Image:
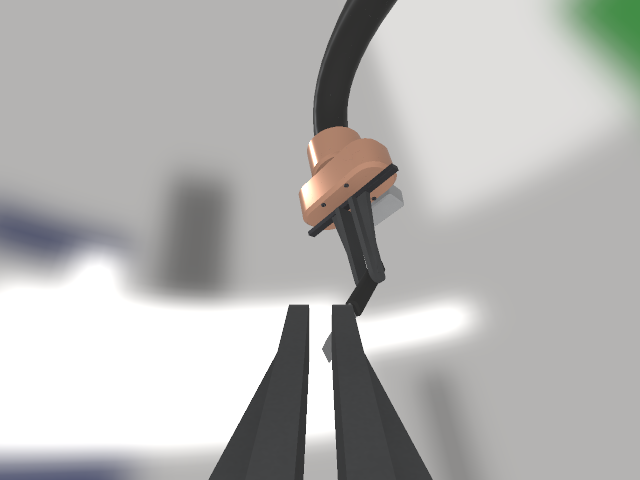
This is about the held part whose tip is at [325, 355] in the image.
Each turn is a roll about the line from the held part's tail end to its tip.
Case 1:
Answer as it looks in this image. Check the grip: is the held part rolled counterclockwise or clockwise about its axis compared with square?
clockwise
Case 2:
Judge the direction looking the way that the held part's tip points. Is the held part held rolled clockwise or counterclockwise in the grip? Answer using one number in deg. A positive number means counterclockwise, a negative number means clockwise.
+19
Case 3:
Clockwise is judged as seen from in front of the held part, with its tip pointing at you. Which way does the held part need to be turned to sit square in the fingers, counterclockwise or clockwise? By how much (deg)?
counterclockwise, 19 degrees
